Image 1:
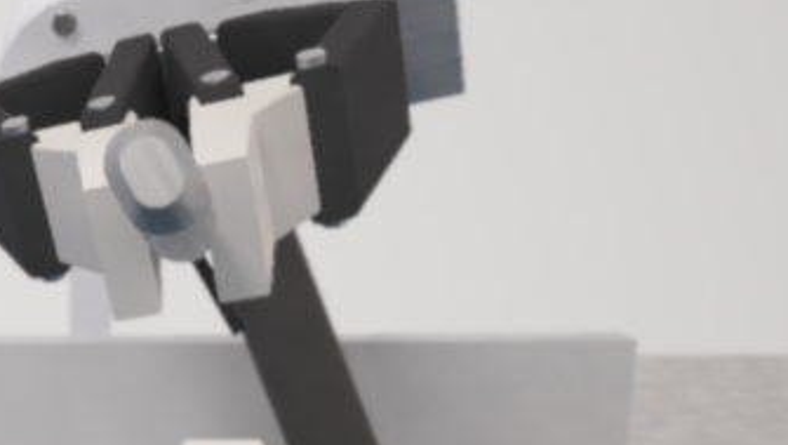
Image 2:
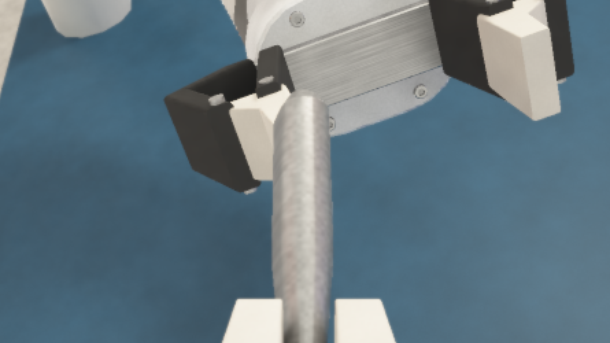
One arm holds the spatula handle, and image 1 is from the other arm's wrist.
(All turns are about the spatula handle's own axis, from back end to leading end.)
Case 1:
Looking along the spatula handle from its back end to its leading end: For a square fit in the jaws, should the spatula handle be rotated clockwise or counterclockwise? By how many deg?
Counterclockwise, 19°
